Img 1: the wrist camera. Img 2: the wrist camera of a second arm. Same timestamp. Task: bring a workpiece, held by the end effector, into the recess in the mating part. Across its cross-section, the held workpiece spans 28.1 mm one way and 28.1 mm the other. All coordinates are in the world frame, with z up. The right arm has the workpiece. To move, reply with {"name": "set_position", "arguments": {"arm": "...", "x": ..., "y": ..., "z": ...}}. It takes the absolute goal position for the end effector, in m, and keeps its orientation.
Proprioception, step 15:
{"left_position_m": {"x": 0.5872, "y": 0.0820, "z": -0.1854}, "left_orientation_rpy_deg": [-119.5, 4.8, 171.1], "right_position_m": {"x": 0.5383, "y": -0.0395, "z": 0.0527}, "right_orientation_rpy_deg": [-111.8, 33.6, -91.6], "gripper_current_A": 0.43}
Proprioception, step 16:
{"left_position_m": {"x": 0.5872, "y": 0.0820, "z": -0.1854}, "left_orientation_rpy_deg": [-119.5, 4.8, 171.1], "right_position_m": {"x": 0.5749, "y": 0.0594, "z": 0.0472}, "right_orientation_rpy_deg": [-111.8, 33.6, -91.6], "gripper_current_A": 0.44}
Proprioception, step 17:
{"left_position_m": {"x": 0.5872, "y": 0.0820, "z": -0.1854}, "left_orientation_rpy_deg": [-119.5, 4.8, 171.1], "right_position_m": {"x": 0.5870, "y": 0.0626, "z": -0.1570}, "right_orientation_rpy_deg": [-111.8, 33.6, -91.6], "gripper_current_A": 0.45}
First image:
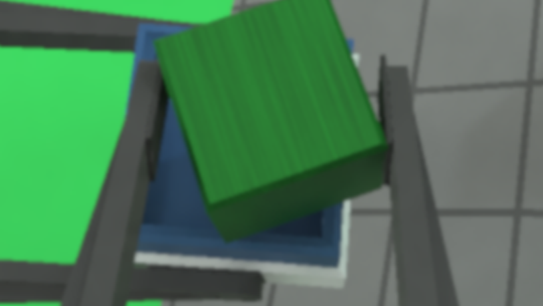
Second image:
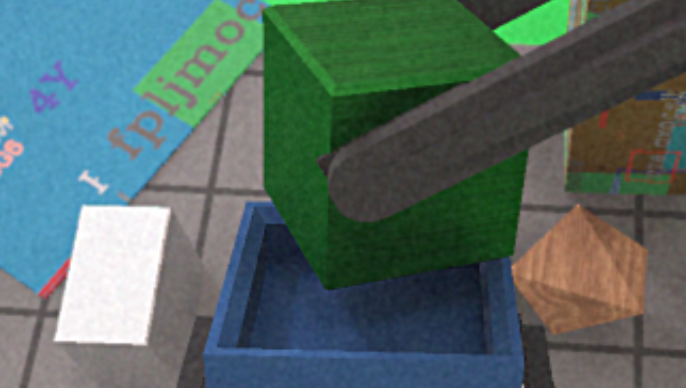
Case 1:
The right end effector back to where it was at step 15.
{"name": "set_position", "arguments": {"arm": "right", "x": 0.5383, "y": -0.0395, "z": 0.0527}}
